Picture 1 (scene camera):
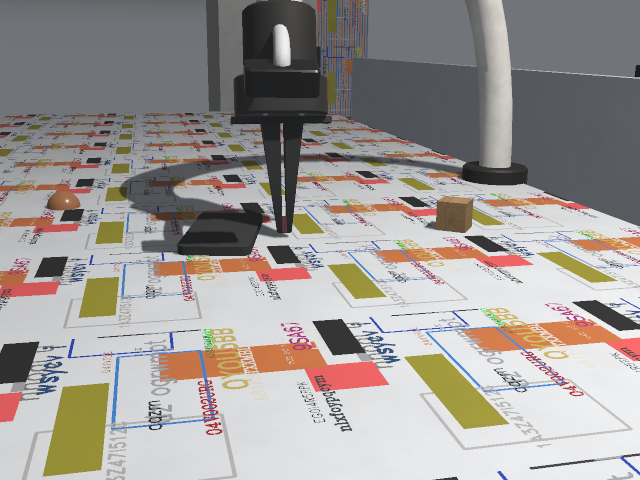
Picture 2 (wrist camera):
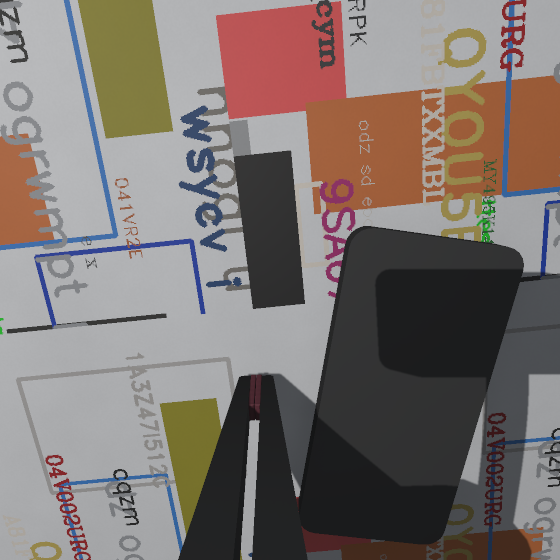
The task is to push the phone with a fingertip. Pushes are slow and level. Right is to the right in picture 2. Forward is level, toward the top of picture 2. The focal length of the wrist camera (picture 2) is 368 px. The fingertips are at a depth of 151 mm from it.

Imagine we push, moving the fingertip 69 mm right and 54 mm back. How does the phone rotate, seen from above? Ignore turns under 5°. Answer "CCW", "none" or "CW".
CCW

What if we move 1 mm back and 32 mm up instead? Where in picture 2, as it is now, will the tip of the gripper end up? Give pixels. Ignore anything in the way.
(251, 434)

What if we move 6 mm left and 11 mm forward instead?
(241, 357)
